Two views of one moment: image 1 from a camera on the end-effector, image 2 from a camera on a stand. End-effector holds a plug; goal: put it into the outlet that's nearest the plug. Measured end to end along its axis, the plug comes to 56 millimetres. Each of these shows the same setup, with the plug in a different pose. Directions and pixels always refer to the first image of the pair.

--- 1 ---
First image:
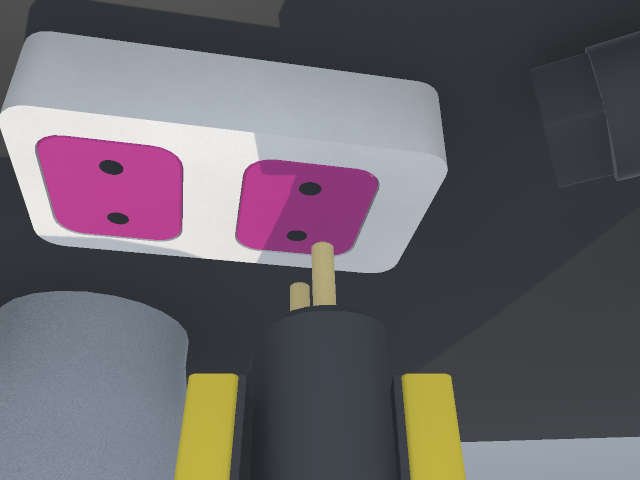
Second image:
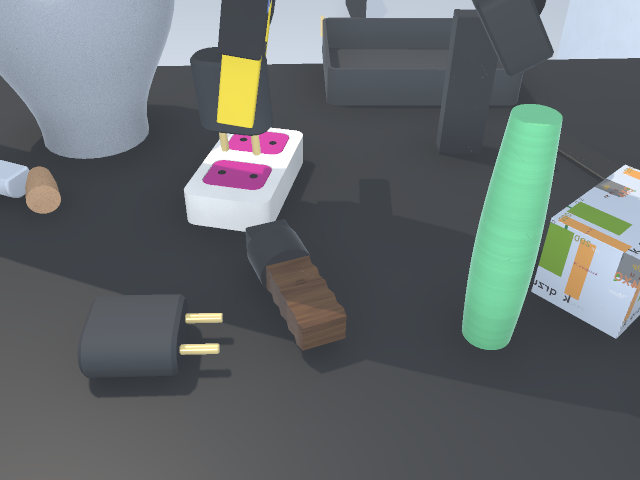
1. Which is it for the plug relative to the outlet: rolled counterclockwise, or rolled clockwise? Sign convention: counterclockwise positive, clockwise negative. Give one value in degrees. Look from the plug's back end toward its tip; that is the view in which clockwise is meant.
-5
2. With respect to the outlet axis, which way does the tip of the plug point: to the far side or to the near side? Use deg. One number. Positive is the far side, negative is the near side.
-4
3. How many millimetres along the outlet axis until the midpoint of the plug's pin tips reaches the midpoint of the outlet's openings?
16 mm

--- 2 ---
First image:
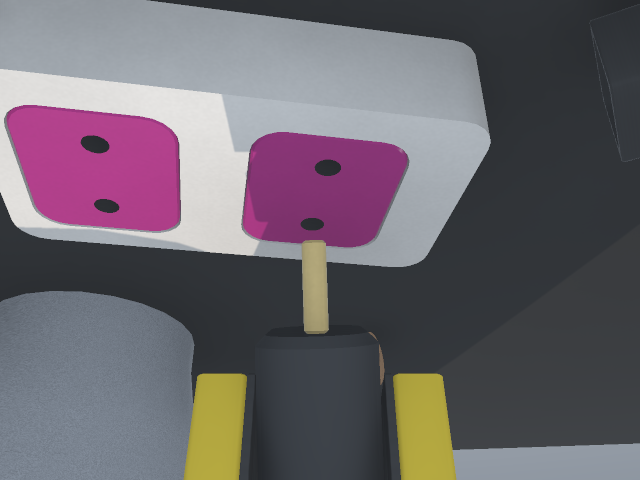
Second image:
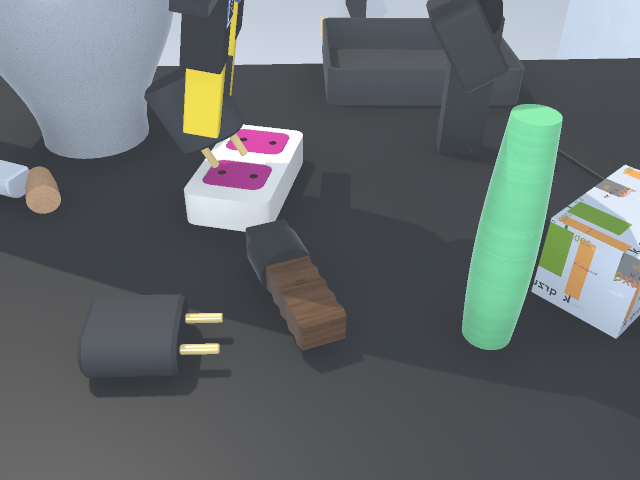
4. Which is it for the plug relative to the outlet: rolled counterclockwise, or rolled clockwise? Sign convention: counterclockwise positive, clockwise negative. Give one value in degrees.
9
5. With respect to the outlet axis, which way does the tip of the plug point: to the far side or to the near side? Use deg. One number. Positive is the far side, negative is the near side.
-28
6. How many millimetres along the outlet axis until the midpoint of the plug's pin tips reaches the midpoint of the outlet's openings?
8 mm
